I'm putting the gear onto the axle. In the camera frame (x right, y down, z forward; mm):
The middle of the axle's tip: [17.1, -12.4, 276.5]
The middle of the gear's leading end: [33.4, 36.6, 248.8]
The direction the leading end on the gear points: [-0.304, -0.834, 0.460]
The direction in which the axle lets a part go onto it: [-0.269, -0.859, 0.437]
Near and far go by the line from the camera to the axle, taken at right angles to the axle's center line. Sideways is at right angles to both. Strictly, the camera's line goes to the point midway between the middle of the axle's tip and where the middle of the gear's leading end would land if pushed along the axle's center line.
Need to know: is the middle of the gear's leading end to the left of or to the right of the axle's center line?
right

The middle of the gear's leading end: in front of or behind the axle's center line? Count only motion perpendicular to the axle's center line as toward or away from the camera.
in front

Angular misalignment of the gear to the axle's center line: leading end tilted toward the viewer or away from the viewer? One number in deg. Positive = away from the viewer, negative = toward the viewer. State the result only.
+1

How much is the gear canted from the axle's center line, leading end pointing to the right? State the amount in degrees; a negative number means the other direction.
-2
